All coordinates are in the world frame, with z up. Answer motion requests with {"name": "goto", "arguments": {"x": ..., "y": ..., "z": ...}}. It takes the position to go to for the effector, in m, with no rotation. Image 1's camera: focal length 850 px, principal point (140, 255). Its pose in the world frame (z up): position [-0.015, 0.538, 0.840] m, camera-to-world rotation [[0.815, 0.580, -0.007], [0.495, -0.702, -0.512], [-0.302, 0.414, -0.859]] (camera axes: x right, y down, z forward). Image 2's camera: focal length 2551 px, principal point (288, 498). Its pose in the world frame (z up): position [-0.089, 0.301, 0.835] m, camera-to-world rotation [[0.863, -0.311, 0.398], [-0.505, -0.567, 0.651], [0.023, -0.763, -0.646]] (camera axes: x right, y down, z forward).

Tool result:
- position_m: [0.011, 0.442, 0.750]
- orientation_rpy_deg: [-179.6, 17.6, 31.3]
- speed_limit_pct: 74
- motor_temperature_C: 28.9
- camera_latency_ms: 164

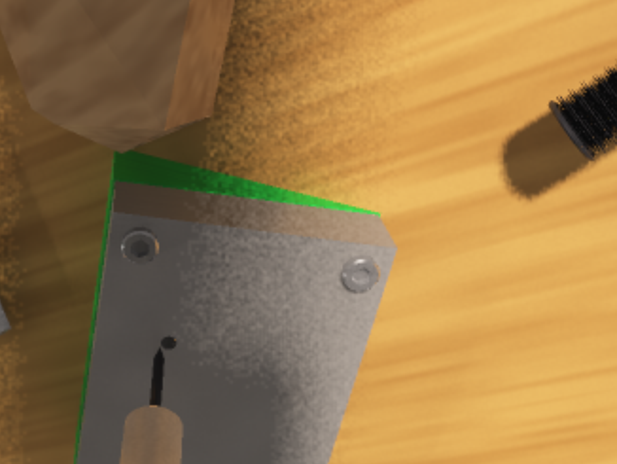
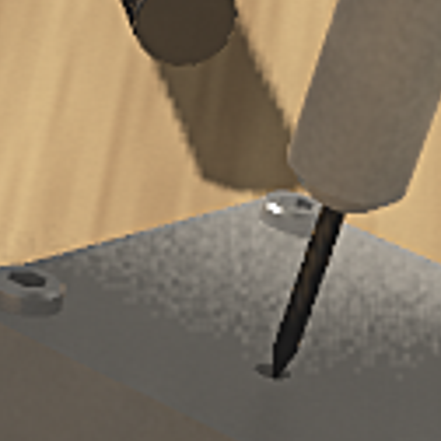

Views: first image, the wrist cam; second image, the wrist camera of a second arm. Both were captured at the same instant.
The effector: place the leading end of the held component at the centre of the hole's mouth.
{"name": "goto", "arguments": {"x": 0.012, "y": 0.444, "z": 0.749}}

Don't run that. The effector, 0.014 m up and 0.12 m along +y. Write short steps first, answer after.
Now at [0.011, 0.442, 0.750]
Move by [0.000, 0.120, 0.014]
x: 0.011 + 0.000 = 0.011
y: 0.442 + 0.120 = 0.562
z: 0.750 + 0.014 = 0.764
=> {"name": "goto", "arguments": {"x": 0.011, "y": 0.562, "z": 0.764}}
